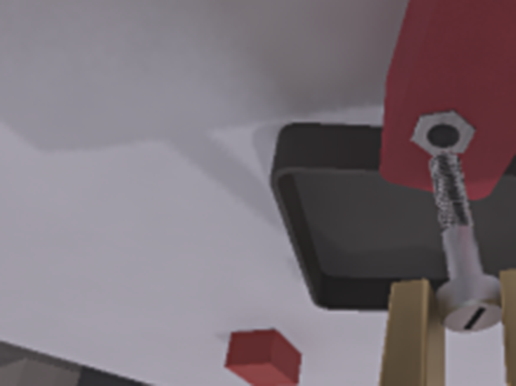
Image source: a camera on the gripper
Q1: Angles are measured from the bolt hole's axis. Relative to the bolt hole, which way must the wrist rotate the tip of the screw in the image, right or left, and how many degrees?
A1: Right, 8 degrees

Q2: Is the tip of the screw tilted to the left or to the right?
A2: The tip is tilted to the left.
